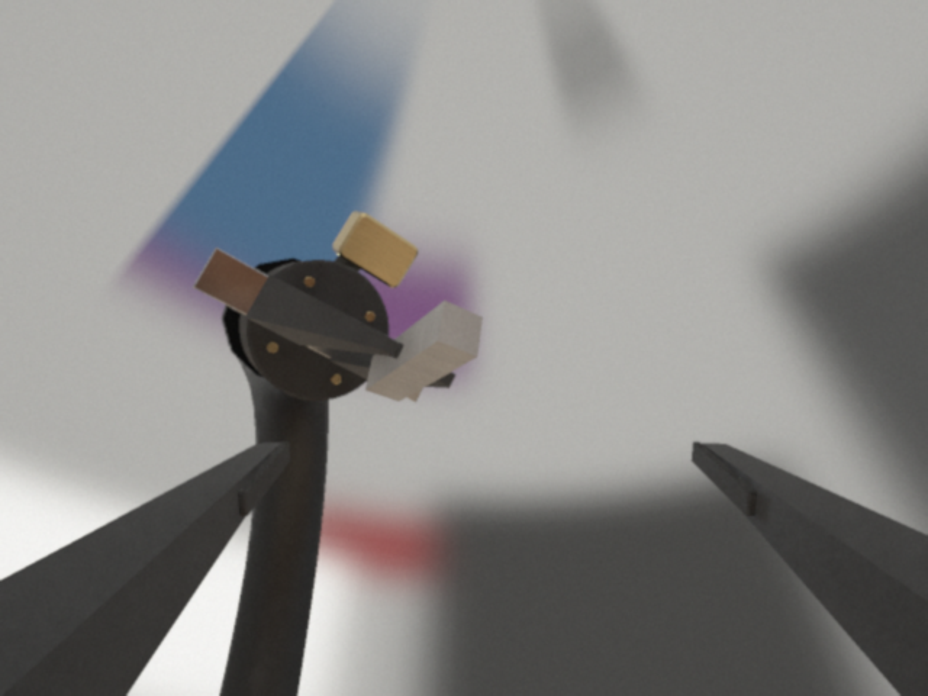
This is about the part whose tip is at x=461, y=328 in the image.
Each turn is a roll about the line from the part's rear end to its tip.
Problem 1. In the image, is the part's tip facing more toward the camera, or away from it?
Toward
